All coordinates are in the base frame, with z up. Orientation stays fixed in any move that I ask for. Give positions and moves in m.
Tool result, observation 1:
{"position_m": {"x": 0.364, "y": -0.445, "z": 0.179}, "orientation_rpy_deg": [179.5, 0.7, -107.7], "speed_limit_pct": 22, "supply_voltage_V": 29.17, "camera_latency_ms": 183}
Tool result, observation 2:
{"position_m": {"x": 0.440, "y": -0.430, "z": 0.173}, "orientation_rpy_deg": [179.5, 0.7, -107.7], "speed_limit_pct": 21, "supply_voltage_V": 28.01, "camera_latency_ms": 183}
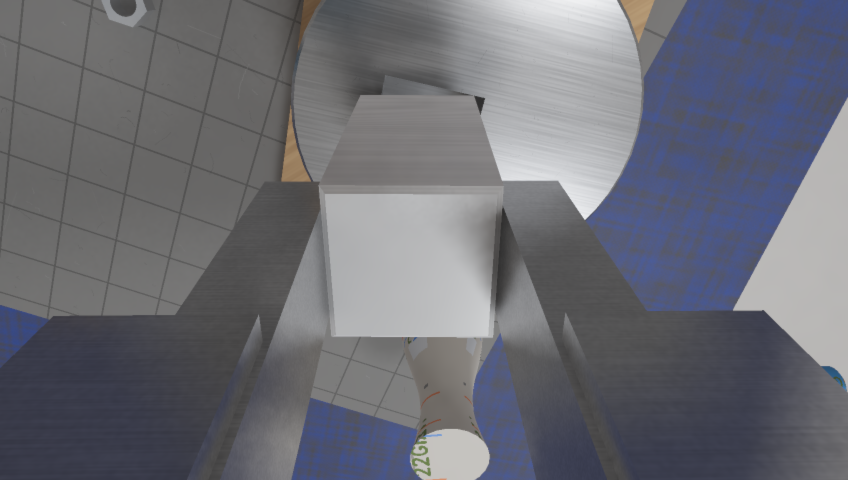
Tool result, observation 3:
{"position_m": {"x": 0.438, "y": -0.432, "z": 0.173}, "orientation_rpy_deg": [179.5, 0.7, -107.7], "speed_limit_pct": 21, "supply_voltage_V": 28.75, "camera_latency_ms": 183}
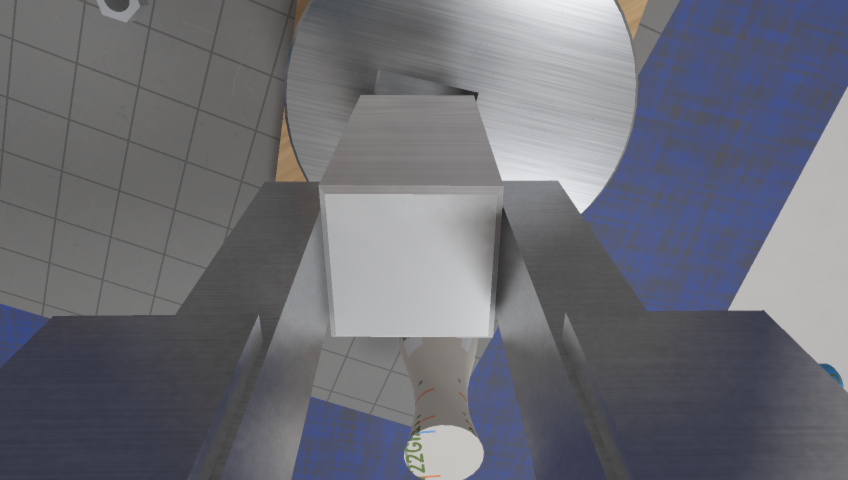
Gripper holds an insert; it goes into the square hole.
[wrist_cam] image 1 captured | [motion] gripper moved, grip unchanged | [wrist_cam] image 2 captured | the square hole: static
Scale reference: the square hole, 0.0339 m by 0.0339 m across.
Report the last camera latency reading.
183 ms
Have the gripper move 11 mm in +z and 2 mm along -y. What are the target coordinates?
{"x": 0.438, "y": -0.434, "z": 0.184}
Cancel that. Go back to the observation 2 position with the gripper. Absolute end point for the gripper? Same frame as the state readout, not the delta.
{"x": 0.440, "y": -0.430, "z": 0.173}
